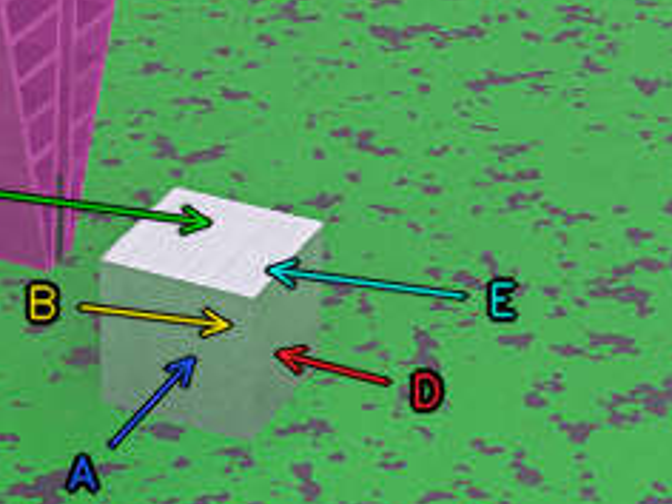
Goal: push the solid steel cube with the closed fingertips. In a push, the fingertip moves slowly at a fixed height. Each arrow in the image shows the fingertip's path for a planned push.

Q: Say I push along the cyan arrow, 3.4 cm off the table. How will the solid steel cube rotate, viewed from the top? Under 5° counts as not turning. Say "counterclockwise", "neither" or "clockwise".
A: neither
